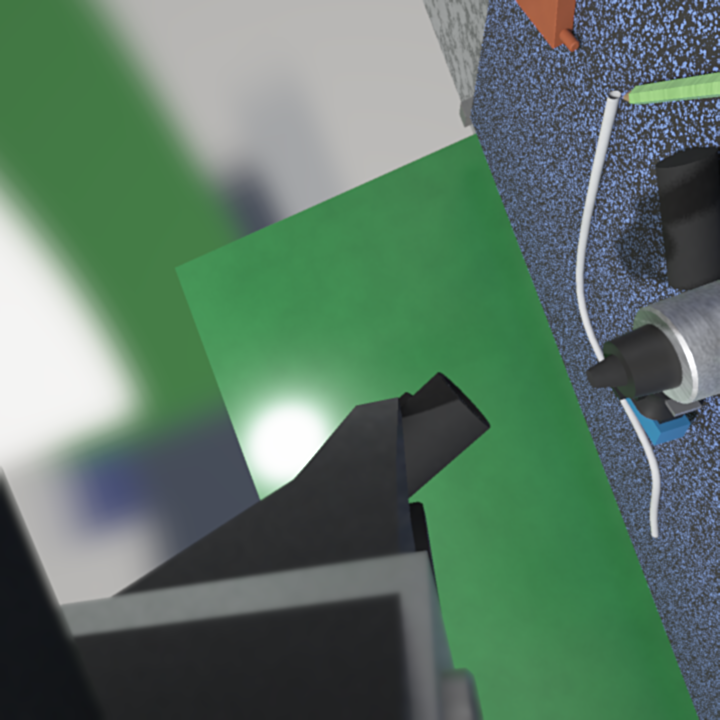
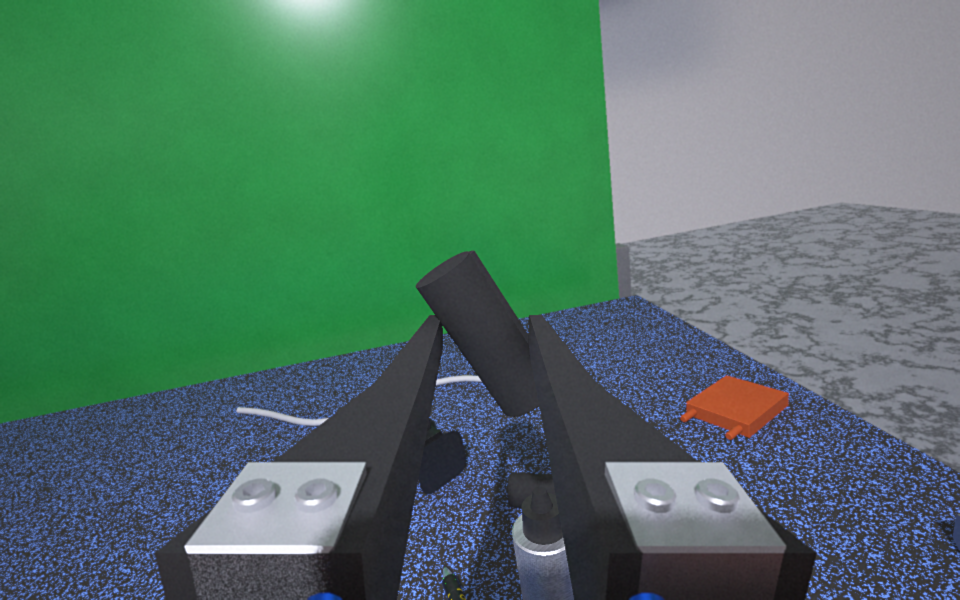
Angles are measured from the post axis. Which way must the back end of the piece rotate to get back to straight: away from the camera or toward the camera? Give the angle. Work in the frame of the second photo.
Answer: Away from the camera, 2°
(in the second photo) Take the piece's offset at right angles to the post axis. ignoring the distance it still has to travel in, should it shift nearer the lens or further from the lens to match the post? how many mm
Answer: nearer the lens, 14.1 mm
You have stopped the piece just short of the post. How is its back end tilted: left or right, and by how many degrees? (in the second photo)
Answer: Left, 24°
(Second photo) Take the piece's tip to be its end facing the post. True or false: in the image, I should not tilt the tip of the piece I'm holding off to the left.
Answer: False
